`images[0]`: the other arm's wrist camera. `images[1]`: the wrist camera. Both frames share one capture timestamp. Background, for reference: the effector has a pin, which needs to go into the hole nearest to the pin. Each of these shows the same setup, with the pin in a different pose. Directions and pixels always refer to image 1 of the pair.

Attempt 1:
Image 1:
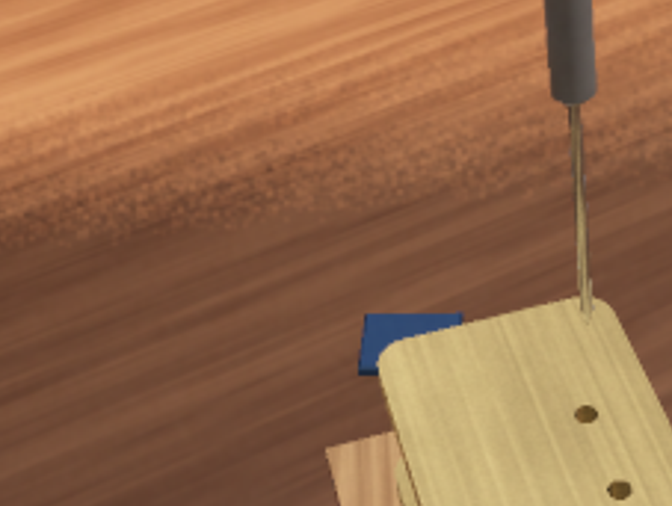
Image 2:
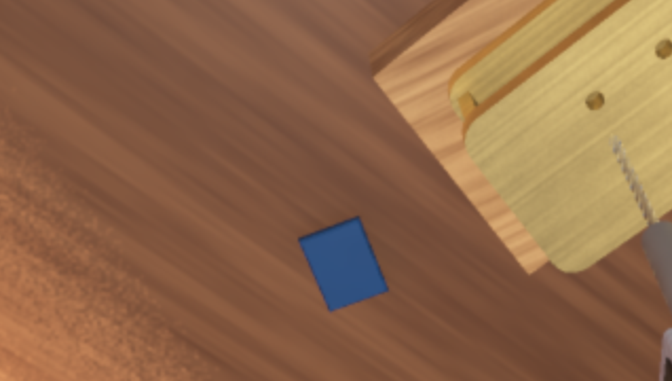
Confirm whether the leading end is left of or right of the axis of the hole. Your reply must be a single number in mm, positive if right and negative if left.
0
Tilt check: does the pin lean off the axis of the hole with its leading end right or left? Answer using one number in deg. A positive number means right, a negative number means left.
2.1
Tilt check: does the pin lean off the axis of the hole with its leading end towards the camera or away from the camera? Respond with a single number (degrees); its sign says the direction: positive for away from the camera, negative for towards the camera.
-2.4
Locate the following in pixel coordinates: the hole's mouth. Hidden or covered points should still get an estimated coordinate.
(586, 414)
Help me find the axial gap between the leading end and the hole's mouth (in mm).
20

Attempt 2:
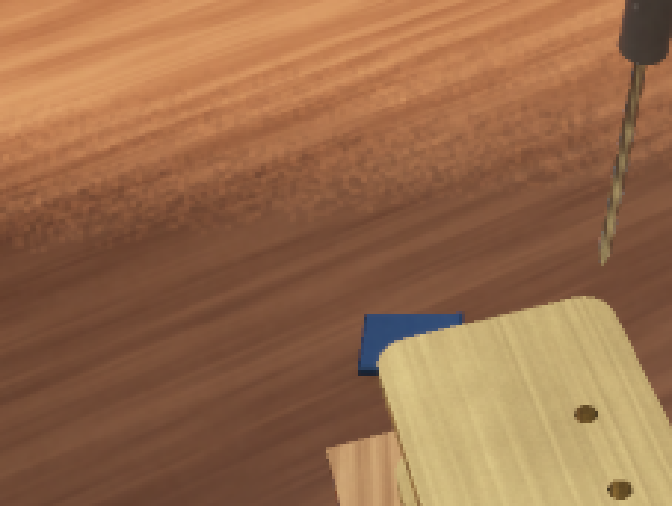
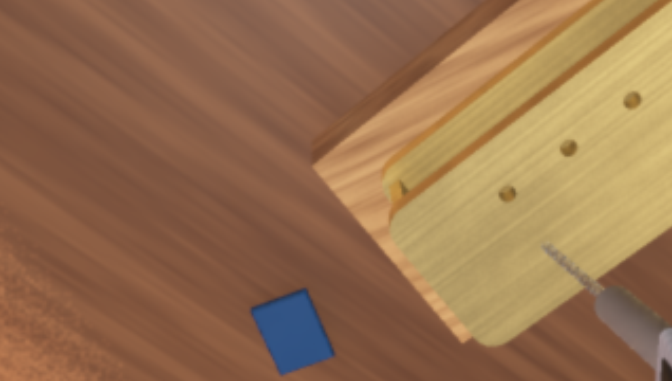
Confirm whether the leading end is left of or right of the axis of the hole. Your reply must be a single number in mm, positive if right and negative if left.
2
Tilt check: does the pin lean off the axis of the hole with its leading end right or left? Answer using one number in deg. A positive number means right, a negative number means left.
-6.6
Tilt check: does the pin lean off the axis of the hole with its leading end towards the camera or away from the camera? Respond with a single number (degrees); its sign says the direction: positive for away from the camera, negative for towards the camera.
8.1
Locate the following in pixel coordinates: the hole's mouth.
(586, 414)
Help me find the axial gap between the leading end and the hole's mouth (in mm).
34

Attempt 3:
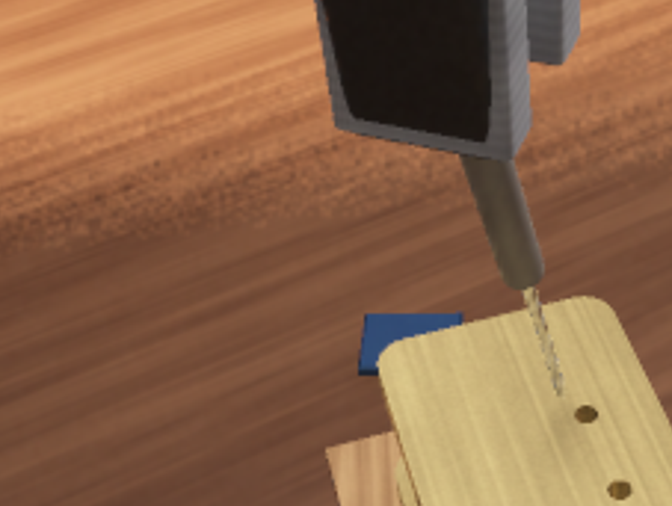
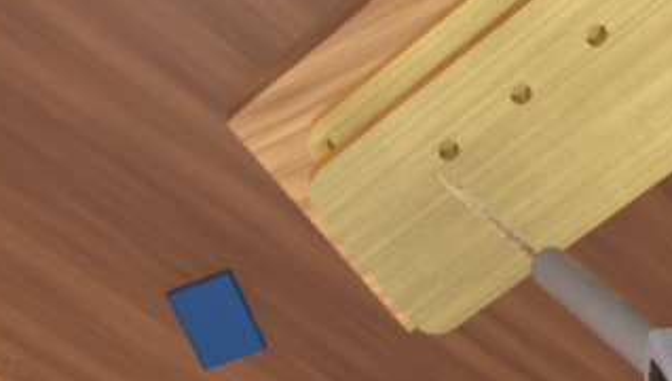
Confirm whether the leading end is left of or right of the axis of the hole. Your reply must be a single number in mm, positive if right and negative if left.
-3
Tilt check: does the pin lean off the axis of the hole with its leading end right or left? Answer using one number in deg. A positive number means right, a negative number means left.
6.8
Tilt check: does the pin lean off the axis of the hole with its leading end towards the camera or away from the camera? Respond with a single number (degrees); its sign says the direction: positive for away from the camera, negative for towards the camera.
16.4
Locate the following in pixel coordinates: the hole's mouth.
(586, 414)
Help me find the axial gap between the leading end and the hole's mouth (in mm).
1
